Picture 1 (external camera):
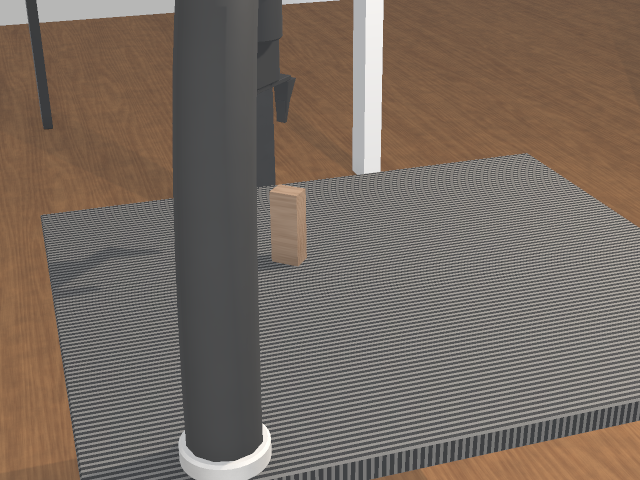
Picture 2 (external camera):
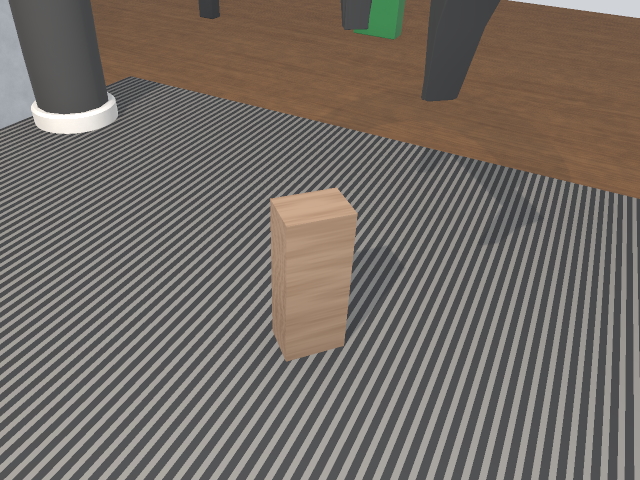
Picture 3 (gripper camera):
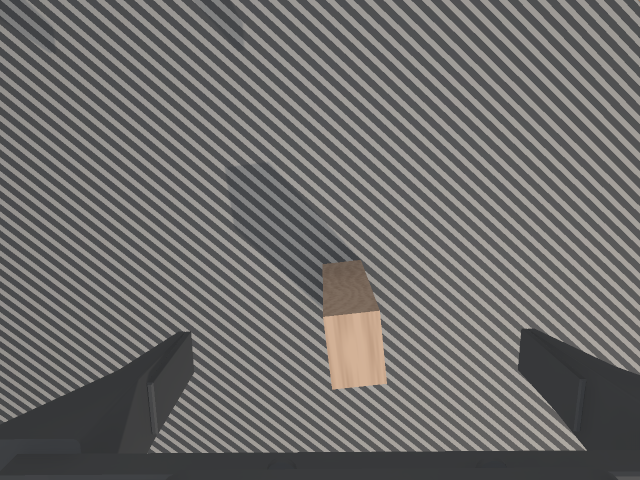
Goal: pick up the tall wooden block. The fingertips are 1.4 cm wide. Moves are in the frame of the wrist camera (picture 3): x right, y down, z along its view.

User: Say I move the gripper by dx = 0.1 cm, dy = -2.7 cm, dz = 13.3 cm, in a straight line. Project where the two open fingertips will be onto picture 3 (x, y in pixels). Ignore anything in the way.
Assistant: (257, 253) and (420, 251)

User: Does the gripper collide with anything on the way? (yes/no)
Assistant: no
